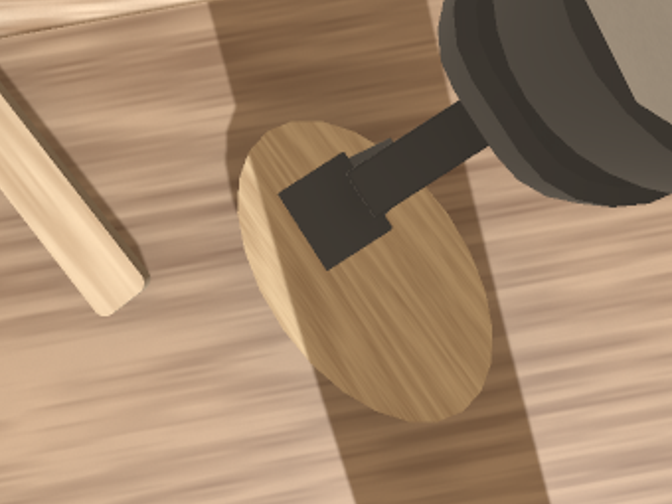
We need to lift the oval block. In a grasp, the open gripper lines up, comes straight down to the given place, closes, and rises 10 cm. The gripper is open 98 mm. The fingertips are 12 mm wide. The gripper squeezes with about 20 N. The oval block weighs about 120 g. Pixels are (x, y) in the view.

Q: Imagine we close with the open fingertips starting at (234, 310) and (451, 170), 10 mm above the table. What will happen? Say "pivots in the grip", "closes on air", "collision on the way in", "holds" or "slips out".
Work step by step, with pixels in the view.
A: Way in: clear.
The fingers overlap it by 17 mm from their tips.
Width at the pads: 71 mm
Once gripped, the pads press on it about 5° from head-on.
Weight: about 120 g
Center of mass: (363, 267), 13 mm horizontally from the middle of where it's gripped
The pads can hold that.
Answer: holds
